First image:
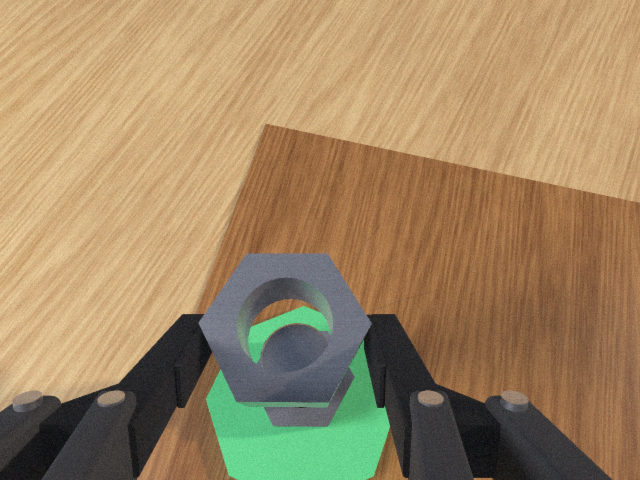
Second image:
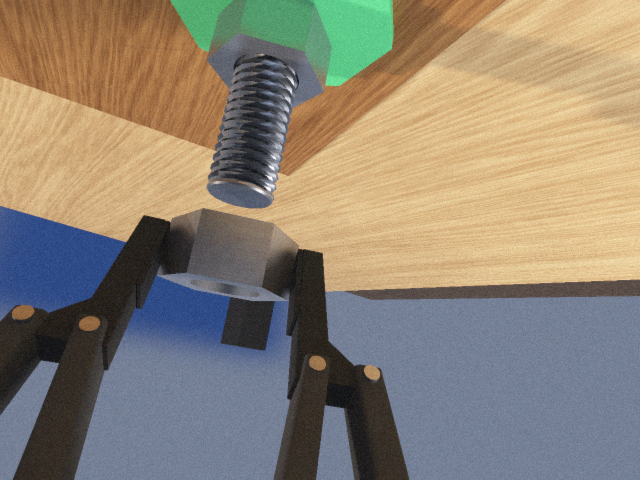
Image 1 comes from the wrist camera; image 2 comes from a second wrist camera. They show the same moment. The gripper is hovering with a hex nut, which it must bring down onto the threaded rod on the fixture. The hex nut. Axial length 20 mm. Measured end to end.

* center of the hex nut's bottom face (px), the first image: [289, 338]
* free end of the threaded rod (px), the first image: [296, 358]
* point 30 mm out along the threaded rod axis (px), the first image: [291, 339]
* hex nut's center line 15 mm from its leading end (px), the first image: [286, 327]
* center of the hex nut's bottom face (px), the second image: [237, 231]
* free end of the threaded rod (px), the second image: [239, 196]
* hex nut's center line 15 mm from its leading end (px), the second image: [227, 273]
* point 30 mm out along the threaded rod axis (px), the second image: [220, 281]
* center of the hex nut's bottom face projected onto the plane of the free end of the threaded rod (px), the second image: [243, 201]
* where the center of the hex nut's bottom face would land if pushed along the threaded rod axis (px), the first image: [291, 345]
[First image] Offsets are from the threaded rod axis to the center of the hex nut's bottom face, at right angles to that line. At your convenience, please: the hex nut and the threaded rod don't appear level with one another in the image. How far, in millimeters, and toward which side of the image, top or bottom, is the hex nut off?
Toward the top, 3.9 mm
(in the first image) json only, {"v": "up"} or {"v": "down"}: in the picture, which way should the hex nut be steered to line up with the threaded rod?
{"v": "down"}
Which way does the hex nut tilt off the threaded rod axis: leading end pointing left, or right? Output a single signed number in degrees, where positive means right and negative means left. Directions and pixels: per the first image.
0
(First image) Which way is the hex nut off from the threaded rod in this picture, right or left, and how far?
Left, 1.6 mm
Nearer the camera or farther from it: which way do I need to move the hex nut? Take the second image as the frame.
Nearer the camera.
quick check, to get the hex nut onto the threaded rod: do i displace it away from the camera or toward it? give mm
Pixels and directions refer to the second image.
toward the camera, 3.8 mm
